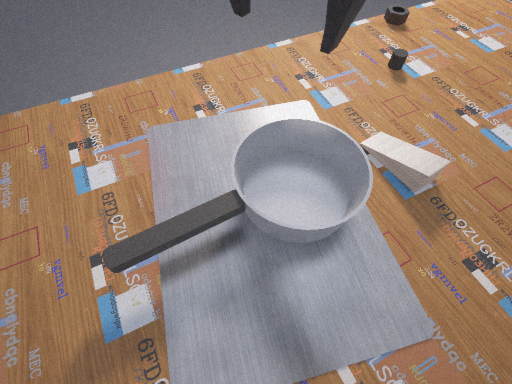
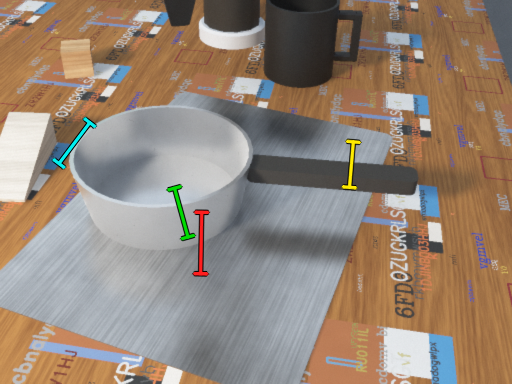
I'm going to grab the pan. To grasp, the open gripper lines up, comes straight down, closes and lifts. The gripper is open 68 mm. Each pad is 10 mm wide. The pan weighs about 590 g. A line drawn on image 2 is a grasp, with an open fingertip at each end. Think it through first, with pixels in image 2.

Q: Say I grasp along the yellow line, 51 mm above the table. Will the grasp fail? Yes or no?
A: Open fingertips: (349, 187) and (353, 141)
Way in: clear.
Between the pads: nothing. They close 3 mm short of it.
Answer: Yes
